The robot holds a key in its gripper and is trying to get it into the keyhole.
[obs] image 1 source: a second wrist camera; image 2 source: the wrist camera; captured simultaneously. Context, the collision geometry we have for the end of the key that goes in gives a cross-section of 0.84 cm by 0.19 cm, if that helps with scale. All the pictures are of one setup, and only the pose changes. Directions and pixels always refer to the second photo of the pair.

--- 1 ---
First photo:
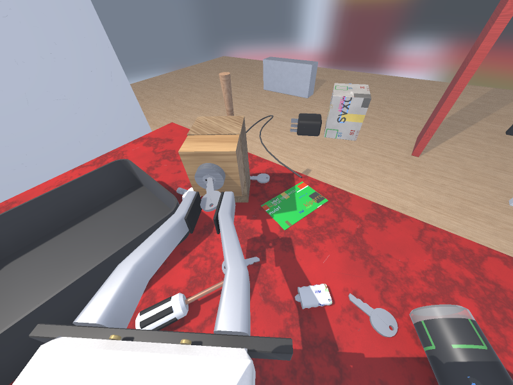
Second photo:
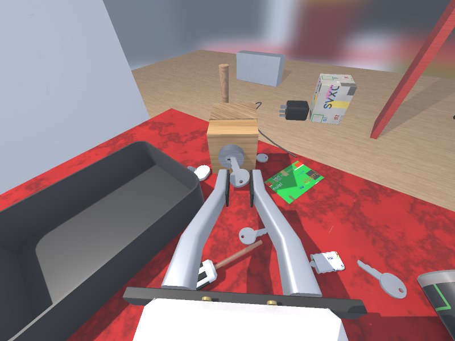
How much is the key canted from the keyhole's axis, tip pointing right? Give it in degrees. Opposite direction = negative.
-17.4
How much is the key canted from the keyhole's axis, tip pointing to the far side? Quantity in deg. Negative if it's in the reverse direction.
1.2
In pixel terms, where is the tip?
(231, 157)
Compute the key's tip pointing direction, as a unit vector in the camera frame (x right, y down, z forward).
[-0.25, -0.69, 0.69]

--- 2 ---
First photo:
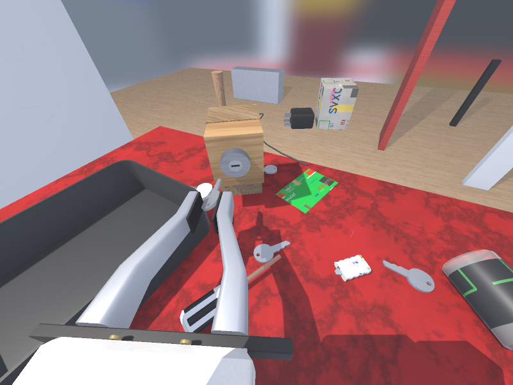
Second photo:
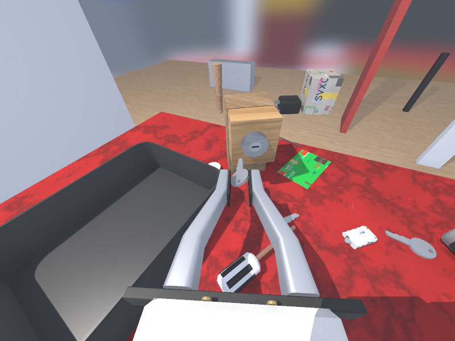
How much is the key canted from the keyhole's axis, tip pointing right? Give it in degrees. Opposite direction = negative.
7.7
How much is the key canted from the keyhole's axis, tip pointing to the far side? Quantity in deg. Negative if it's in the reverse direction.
6.2
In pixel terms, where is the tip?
(239, 159)
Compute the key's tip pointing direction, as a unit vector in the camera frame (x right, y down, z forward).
[0.06, -0.64, 0.77]

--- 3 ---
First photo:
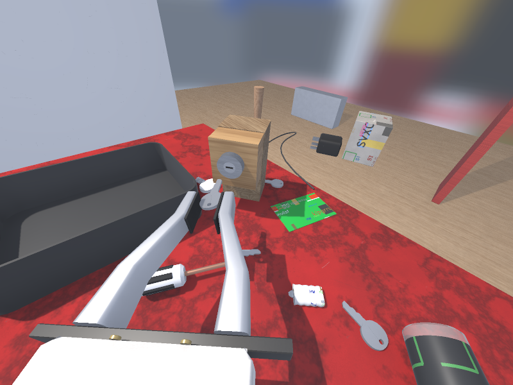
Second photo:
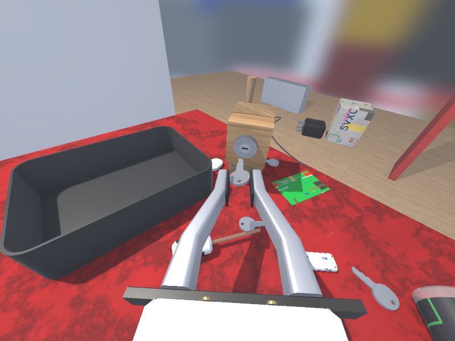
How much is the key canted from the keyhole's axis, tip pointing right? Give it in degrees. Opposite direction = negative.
-9.4
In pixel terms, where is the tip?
(239, 159)
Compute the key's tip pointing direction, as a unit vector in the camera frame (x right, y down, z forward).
[0.06, -0.64, 0.77]
